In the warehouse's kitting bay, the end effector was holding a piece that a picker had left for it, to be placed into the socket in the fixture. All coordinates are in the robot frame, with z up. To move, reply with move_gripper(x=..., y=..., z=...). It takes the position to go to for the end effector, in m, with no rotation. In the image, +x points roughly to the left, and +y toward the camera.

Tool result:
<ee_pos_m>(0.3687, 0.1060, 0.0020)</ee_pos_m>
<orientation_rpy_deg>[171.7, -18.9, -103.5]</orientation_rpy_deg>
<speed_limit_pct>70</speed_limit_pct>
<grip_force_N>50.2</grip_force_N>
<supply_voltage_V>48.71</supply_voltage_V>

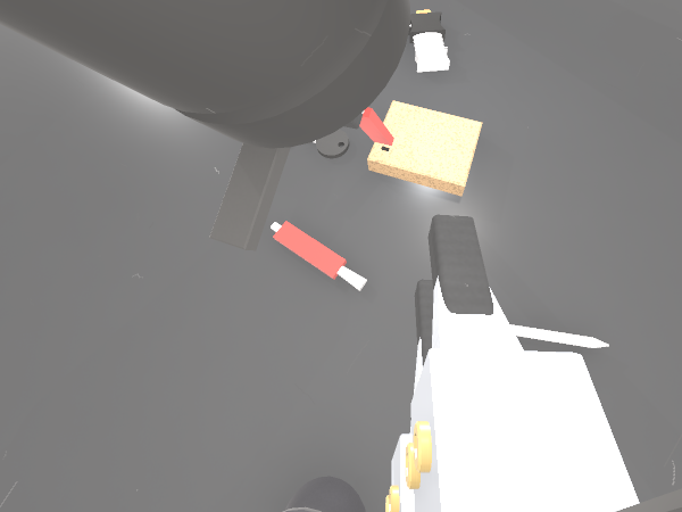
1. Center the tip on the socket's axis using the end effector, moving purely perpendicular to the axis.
move_gripper(x=0.3696, y=0.1068, z=0.0020)
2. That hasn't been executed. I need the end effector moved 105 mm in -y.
move_gripper(x=0.3687, y=0.0010, z=0.0020)
